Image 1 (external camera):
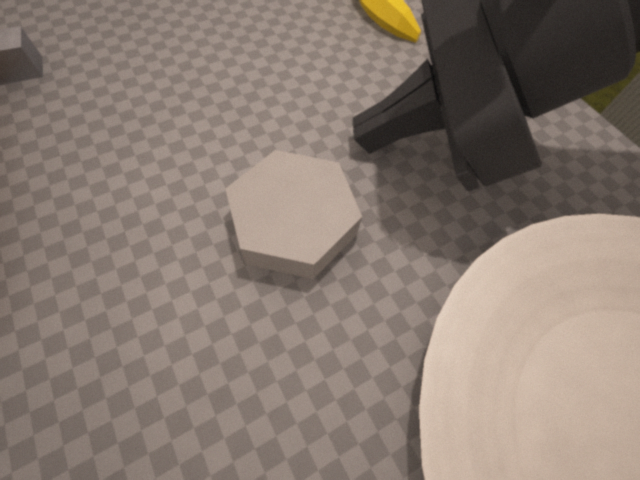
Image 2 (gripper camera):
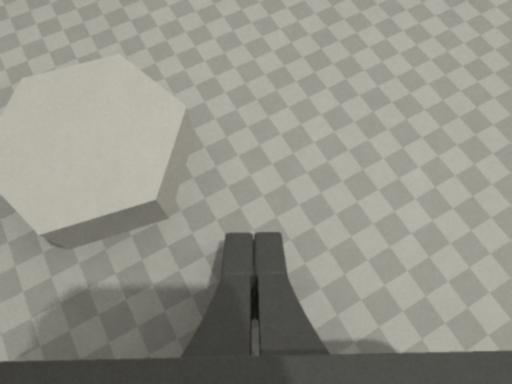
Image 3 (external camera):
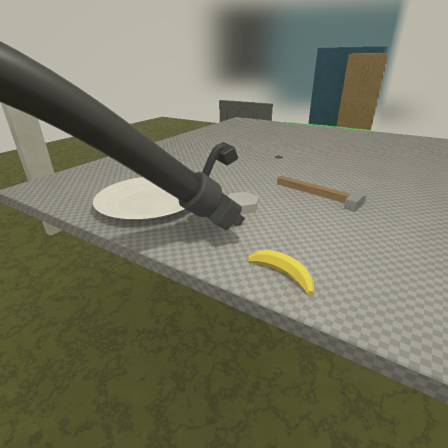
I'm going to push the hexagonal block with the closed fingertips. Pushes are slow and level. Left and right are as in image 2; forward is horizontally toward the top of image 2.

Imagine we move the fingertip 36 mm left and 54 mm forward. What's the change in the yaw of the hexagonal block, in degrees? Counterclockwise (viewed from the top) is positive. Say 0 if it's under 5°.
15
